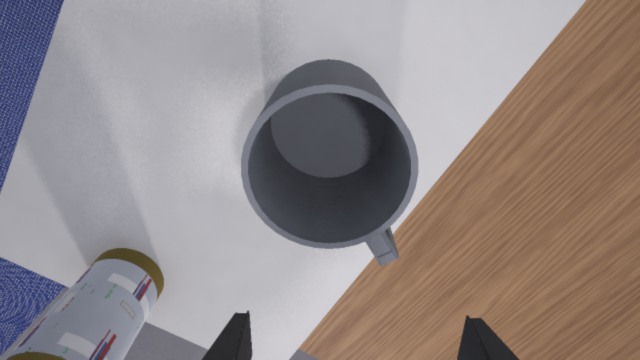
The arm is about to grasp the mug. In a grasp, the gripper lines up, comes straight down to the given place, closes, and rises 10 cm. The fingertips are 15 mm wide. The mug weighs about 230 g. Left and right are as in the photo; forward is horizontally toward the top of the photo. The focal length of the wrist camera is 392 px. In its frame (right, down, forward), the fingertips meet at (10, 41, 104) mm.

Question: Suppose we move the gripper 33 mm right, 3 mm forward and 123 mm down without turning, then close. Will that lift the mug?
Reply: Yes.
